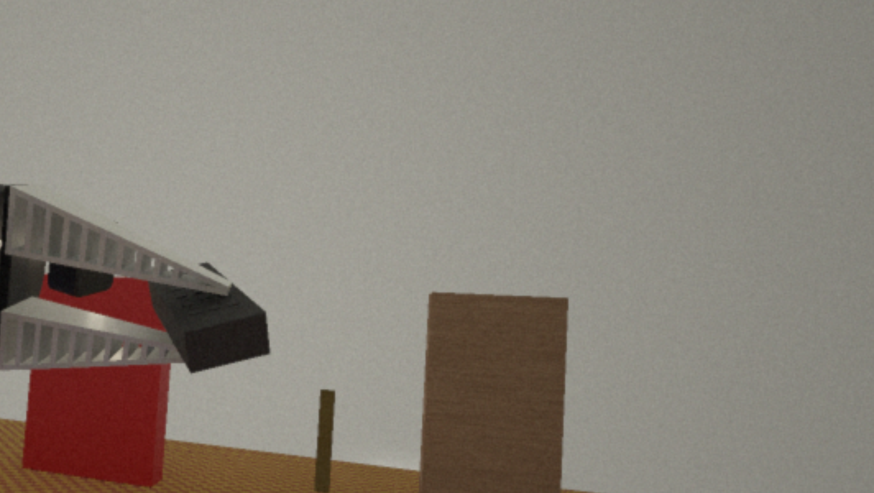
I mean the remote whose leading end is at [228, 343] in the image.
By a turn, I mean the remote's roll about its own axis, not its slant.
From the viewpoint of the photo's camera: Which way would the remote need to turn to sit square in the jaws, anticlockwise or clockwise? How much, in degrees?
19° clockwise

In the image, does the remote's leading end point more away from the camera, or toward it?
Toward
